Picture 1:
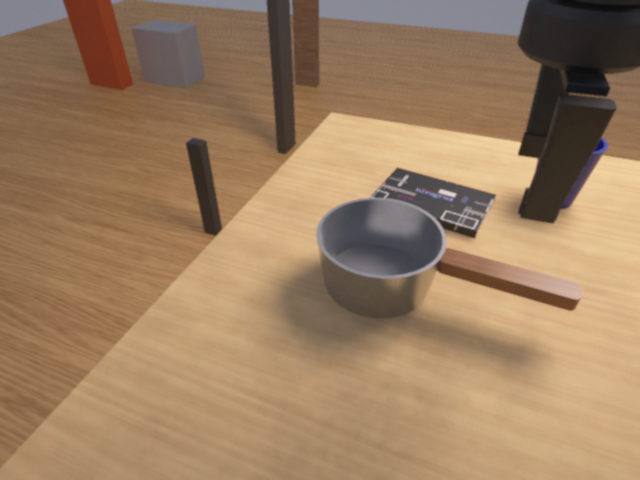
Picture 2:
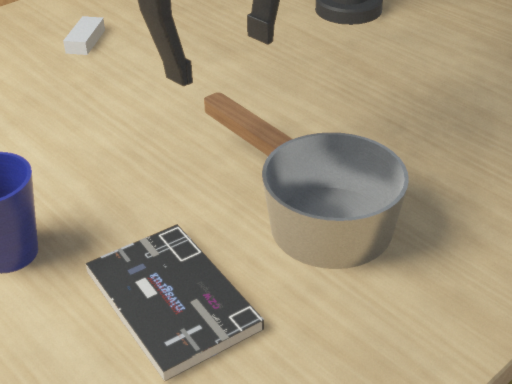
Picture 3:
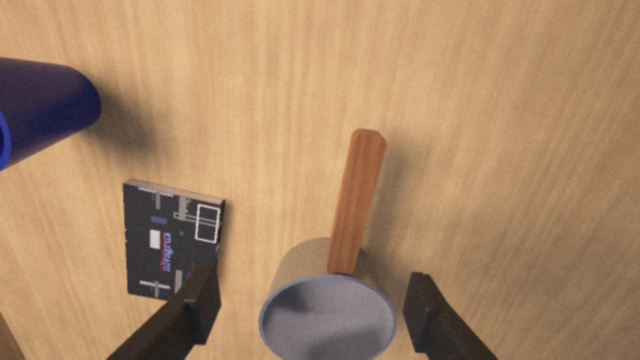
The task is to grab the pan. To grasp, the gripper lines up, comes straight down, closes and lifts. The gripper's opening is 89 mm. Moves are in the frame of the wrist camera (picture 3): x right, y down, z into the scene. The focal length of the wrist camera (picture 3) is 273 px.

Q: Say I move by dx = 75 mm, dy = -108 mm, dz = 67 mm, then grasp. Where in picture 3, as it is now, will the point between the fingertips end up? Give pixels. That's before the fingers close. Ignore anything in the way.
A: (418, 101)

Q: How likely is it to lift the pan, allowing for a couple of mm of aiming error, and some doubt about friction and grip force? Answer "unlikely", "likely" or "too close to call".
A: unlikely

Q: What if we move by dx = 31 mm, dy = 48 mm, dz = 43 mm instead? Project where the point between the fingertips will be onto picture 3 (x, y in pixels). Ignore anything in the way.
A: (363, 337)
